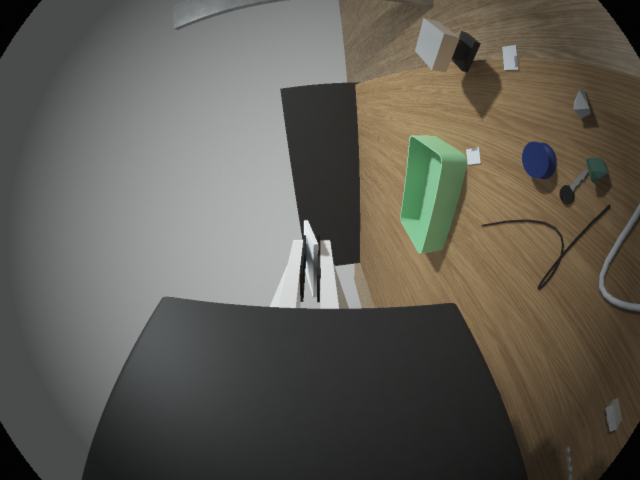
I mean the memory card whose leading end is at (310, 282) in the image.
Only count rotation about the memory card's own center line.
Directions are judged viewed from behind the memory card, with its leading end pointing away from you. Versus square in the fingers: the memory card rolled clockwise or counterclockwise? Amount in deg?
13 degrees counterclockwise

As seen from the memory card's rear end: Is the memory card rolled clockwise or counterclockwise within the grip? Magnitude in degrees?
13 degrees counterclockwise

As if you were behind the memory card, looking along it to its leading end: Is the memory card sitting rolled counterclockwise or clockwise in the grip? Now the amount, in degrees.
13 degrees counterclockwise

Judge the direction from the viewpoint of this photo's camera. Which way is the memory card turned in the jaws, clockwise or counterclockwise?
counterclockwise
